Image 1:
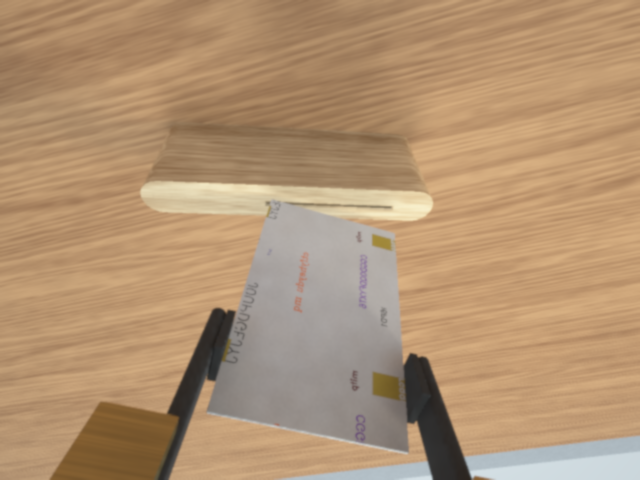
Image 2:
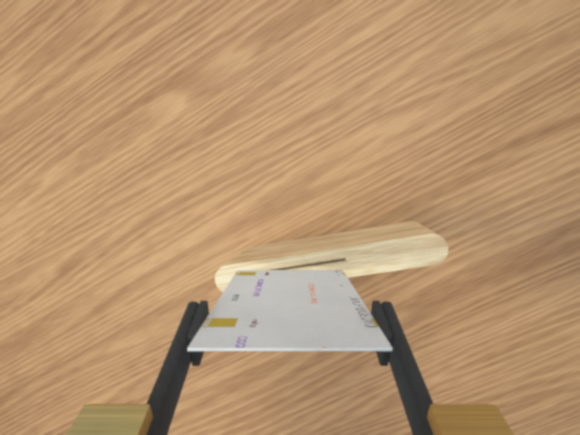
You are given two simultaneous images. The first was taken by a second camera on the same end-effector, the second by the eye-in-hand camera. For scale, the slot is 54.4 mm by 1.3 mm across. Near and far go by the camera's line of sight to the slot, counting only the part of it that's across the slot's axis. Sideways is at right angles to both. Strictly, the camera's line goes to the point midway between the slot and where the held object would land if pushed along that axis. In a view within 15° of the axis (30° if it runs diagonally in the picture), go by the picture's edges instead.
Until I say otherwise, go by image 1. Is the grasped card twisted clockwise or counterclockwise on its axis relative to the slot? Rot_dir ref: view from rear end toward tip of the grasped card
Clockwise
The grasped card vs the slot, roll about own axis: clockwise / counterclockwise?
Clockwise
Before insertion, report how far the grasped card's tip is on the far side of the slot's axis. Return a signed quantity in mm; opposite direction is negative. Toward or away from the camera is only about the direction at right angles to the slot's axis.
+0.6
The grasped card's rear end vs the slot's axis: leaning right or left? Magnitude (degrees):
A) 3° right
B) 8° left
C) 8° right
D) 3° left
B
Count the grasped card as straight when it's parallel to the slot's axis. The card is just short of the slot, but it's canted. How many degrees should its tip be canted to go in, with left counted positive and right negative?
+8°
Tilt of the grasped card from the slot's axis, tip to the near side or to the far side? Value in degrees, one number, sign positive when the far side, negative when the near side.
+1
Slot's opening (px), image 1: [330, 205]
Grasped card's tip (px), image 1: [334, 216]
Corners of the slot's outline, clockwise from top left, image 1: [268, 202], [389, 207], [389, 209], [268, 204]
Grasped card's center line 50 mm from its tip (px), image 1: [323, 316]
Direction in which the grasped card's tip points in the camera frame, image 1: [0.10, -0.69, 0.72]
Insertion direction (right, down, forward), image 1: [-0.05, -0.70, 0.71]
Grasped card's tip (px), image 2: [289, 270]
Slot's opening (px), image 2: [294, 267]
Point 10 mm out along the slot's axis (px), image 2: [291, 272]
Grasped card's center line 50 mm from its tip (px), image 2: [289, 303]
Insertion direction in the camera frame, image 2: [0.14, -0.12, 0.98]
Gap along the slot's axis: 6.7 mm
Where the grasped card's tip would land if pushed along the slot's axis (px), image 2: [291, 267]
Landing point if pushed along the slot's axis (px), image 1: [332, 206]
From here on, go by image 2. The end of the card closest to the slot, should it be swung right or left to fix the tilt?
It should be swung right.
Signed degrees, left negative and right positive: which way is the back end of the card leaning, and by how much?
+6°
